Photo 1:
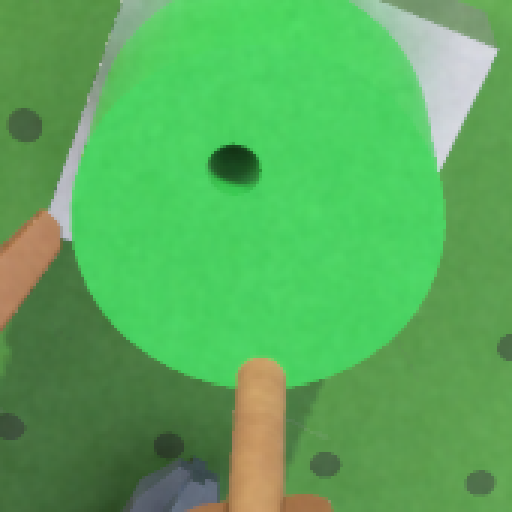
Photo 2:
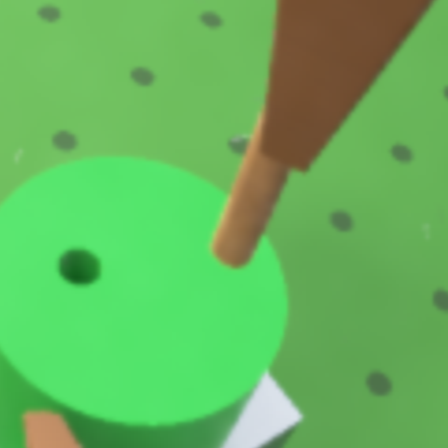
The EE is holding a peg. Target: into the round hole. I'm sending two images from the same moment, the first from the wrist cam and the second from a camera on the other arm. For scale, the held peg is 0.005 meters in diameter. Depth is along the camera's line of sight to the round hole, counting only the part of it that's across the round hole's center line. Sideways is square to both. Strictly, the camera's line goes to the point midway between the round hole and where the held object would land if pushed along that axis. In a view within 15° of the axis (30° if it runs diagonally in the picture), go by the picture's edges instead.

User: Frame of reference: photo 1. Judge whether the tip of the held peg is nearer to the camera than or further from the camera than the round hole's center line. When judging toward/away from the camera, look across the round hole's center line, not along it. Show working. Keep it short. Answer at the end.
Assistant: Photo 1: tip at [261, 379], round hole at [233, 169]
Photo 2: tip at [232, 249], round hole at [79, 266]
Let g be the gap along the axis, d the offset away from photo 1's camera, and s the offset to the right in photo 1
s ≈ 4.2 mm
In photo 1 it looks 20.7 mm out along the axis: 0.39 g + 0.92 d - 0.03 s = 20.7
In photo 2 it looks 6.1 mm out along the axis: 0.57 g - 0.35 d + 0.74 s = 6.1
Solving: g = 15.2 mm, d = 16.2 mm
Final answer: Further
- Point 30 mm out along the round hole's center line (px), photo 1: [221, 301]
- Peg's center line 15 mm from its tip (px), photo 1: [257, 460]
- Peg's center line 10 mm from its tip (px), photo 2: [254, 196]
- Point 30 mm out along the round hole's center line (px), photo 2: [116, 109]
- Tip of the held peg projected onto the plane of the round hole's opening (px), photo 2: [203, 318]
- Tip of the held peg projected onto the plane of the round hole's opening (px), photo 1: [264, 310]
